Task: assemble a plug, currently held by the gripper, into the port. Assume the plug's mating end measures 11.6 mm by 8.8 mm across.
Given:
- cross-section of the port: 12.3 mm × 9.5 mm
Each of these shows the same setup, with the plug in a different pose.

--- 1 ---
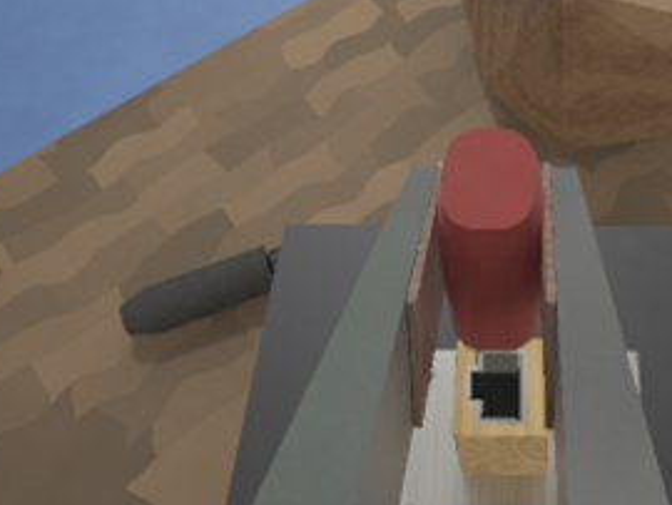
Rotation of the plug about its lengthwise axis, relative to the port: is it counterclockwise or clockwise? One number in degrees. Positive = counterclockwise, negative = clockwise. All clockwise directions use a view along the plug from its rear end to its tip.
0.0
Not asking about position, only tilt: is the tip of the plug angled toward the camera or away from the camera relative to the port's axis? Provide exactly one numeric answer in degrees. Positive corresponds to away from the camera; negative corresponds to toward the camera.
0.0
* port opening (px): x=501, y=385

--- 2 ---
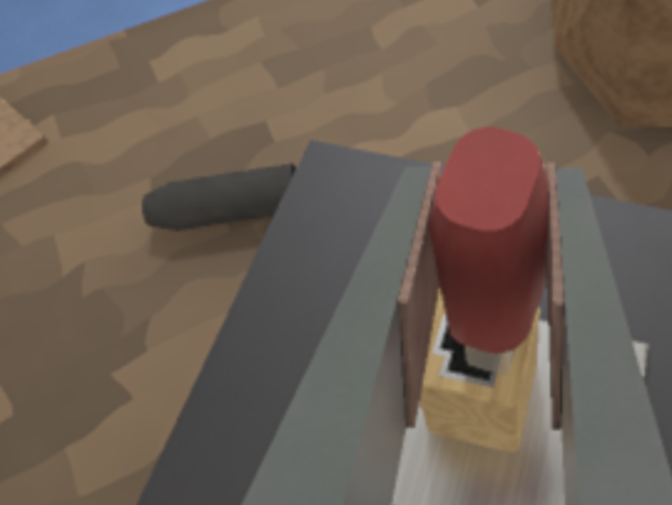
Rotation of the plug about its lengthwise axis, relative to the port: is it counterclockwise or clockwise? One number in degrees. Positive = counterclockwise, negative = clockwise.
-4.5
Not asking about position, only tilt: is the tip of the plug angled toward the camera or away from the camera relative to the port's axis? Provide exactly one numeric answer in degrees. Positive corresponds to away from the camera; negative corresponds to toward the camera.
0.0
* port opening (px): x=477, y=340

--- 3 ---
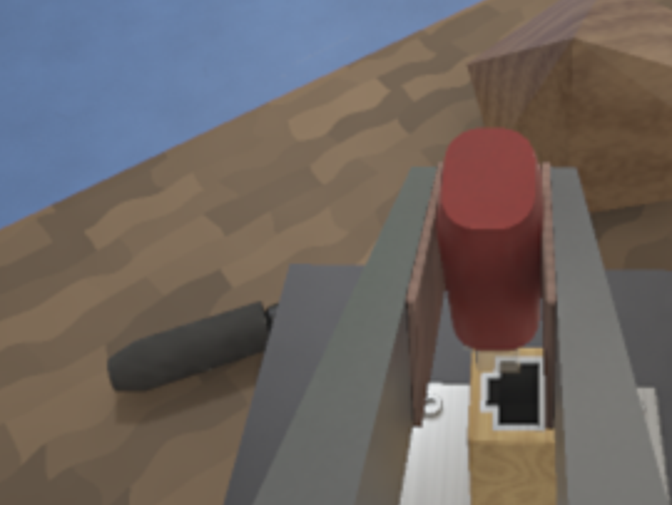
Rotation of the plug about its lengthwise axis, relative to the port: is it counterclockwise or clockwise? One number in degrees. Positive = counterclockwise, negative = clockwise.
0.0
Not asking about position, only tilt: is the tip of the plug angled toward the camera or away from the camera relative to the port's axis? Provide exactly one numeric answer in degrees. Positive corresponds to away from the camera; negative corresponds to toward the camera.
11.5
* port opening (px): x=519, y=392

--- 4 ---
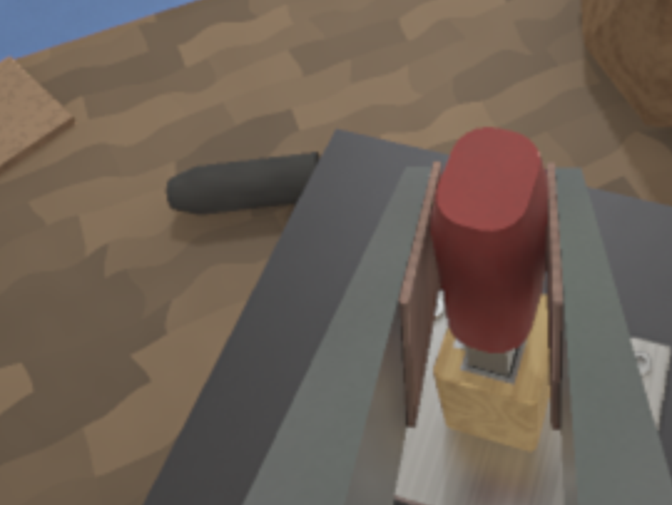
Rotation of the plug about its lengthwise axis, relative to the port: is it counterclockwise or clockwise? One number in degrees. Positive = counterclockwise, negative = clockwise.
0.0
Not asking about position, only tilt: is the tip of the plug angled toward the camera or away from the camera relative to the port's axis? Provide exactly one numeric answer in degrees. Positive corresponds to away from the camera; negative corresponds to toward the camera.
0.0
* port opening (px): x=499, y=336

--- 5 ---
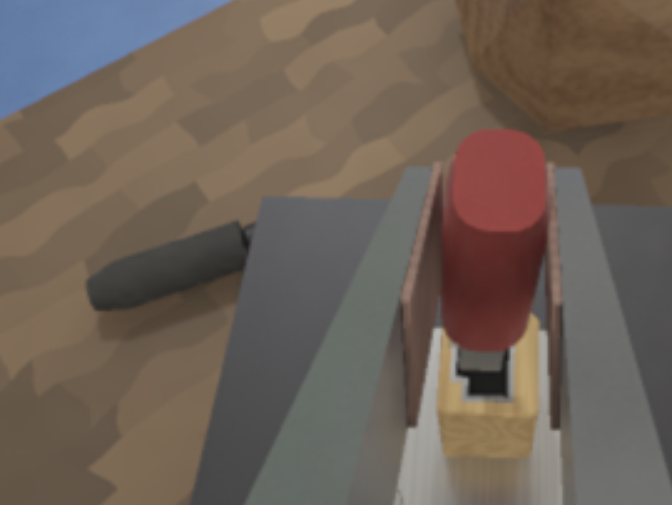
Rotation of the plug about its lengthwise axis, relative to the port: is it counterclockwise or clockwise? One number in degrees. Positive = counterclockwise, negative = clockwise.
0.0
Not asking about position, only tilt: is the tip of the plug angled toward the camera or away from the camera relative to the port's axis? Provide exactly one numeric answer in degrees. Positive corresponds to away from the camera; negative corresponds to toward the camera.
0.4
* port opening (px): x=489, y=362

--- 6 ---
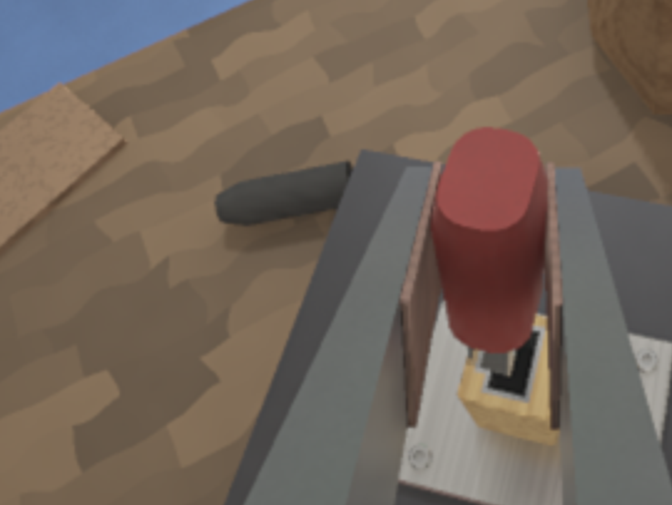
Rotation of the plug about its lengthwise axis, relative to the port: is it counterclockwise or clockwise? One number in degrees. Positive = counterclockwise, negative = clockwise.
0.3
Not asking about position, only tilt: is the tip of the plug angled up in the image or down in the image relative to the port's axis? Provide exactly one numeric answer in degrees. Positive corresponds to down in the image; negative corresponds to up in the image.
6.1
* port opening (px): x=513, y=359
